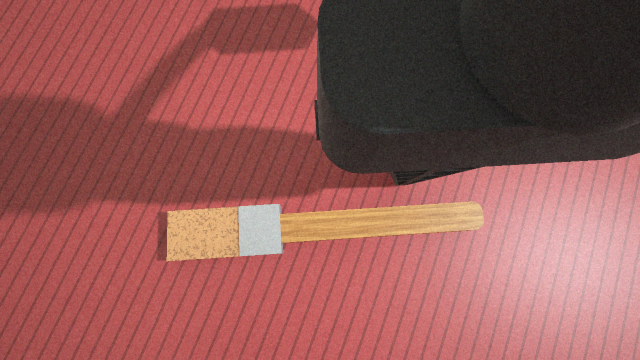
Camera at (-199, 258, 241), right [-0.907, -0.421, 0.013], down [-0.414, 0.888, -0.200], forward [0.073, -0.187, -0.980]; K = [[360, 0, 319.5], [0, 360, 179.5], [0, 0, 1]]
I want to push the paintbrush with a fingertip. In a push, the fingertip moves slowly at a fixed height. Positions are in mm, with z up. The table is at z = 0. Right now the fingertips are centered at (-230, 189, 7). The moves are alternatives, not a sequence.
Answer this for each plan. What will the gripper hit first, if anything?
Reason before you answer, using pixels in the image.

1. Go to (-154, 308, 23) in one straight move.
Path of the gripper's tip: (400, 178) to (208, 300)
Height above the table: 7 mm to 23 mm
After 30 mm, a finger hits the paintbrush at (369, 208).
Answer: The paintbrush

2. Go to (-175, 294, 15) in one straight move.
Path of the gripper's tip: (400, 178) to (253, 291)
Height above the table: 7 mm to 15 mm
After 27 mm, a finger hits the paintbrush at (375, 208).
Answer: The paintbrush
